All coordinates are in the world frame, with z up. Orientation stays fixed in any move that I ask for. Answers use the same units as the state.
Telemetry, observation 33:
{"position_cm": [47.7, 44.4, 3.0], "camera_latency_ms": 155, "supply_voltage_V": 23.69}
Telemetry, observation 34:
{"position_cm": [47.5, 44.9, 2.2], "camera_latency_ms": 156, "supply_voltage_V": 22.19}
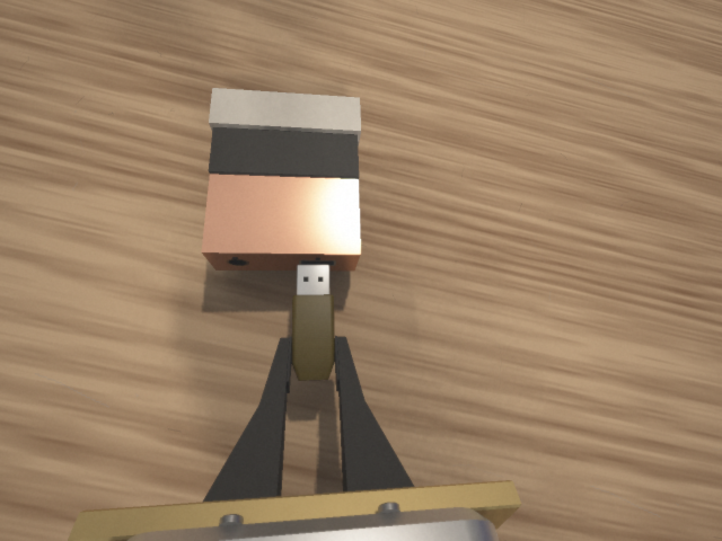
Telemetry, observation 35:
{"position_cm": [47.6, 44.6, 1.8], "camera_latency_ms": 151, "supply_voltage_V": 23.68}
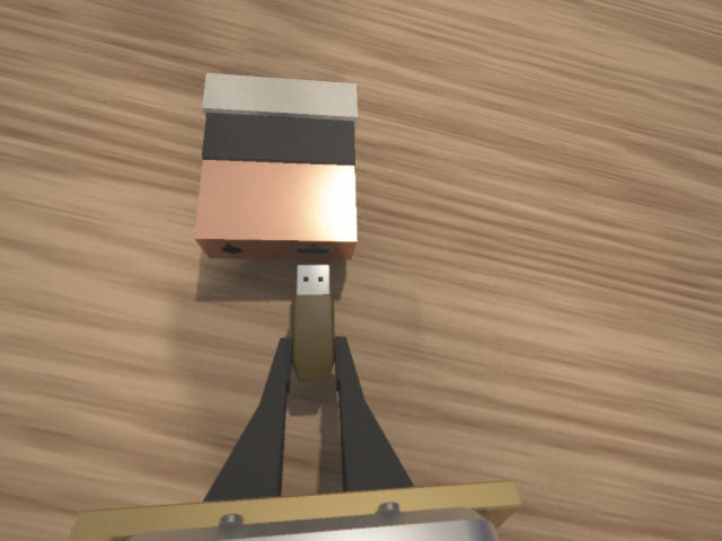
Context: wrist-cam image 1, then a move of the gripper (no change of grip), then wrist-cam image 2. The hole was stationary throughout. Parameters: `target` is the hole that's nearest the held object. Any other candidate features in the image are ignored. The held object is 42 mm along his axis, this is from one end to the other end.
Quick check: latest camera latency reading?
151 ms
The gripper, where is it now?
[47.6, 44.6, 1.8]
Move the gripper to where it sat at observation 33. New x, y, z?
[47.7, 44.4, 3.0]
